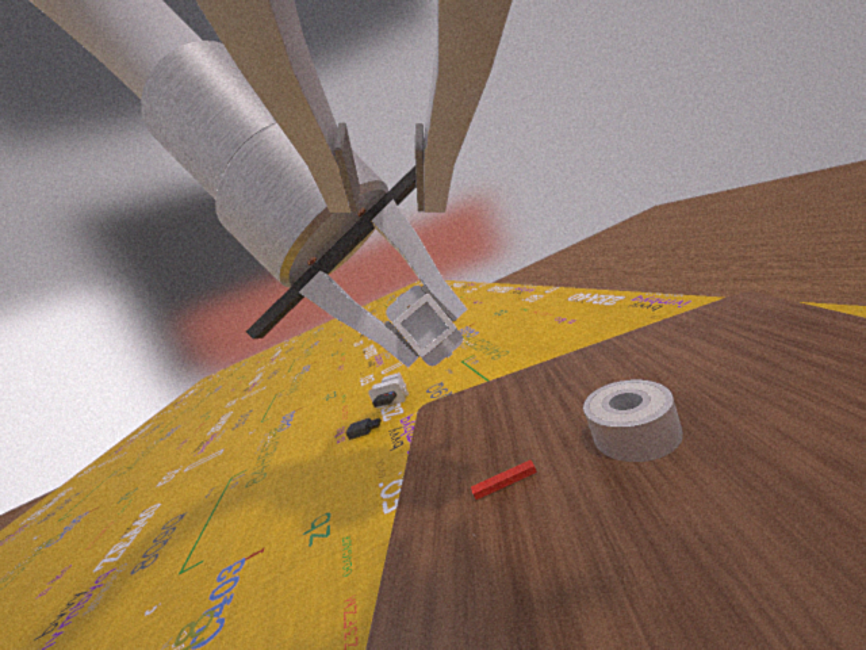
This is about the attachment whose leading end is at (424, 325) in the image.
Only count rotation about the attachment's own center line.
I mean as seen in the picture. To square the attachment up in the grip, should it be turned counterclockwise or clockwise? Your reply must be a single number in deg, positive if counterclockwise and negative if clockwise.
5.0
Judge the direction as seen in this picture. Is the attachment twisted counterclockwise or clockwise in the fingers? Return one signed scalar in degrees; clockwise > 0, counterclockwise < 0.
5.0
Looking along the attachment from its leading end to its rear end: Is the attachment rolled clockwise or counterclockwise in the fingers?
Clockwise
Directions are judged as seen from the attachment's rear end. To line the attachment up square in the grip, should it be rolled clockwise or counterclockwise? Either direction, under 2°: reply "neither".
Clockwise
